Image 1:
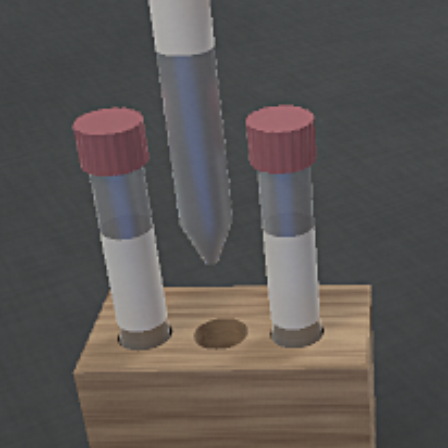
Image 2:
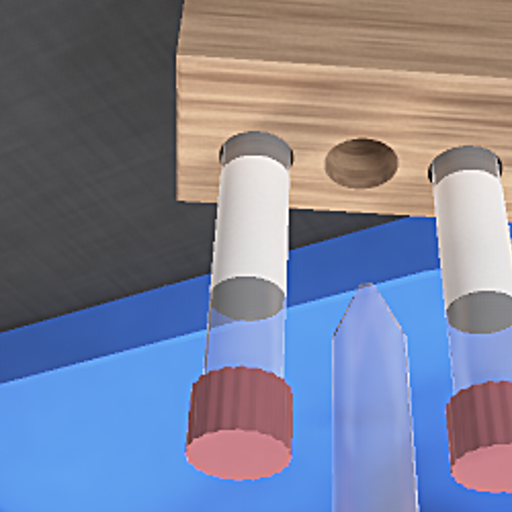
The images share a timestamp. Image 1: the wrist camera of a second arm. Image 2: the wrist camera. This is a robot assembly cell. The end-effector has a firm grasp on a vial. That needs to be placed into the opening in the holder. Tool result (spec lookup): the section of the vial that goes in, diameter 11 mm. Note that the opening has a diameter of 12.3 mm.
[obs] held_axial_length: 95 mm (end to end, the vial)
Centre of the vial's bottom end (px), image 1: (211, 261)
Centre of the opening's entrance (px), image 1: (221, 333)
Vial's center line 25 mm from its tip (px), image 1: (198, 153)
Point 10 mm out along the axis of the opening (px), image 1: (216, 296)
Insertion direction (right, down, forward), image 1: [0.01, 0.86, 0.51]
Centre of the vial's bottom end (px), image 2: (367, 288)
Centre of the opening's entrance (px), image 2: (361, 164)
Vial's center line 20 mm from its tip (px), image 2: (371, 401)
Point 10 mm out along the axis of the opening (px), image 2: (362, 210)
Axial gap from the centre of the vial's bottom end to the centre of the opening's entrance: 22 mm
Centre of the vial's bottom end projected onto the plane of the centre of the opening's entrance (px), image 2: (363, 182)
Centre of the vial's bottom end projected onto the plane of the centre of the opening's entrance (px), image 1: (222, 344)
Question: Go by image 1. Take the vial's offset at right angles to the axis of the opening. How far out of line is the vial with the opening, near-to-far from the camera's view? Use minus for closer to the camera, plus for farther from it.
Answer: -4 mm
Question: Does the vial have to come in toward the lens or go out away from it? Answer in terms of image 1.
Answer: out
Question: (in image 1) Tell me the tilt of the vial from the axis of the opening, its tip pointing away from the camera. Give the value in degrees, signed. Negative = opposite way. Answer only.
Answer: -2
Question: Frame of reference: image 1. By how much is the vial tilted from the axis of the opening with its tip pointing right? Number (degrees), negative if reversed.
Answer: 0
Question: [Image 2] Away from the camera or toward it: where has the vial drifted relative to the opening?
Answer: Away from it
